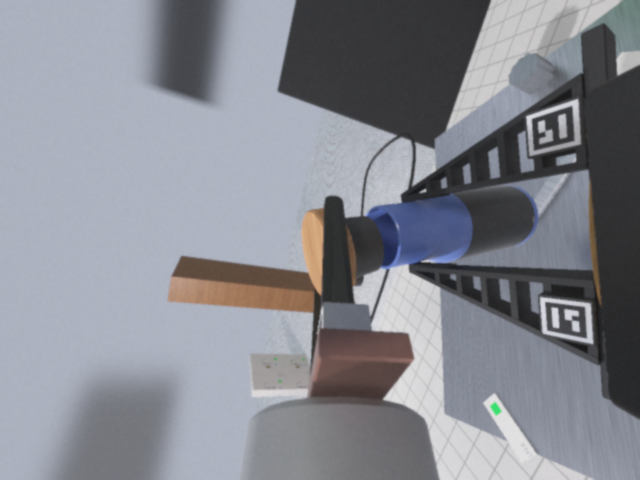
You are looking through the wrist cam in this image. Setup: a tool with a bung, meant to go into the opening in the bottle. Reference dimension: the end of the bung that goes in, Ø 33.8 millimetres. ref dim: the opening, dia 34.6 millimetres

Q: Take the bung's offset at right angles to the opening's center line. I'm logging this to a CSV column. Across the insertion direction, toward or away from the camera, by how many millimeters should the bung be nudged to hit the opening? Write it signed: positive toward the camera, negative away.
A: -4.4

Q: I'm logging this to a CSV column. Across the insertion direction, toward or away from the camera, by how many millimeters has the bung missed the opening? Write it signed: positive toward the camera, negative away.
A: 4.4

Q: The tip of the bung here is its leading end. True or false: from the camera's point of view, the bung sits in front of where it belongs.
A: True

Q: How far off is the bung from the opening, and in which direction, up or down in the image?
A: 2.4 mm down

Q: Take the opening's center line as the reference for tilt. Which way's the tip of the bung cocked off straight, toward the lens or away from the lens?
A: Toward

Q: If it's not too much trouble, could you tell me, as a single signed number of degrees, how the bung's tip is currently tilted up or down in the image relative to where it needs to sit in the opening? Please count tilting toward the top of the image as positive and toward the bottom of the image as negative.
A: +2°

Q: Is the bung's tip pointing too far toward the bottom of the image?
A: No
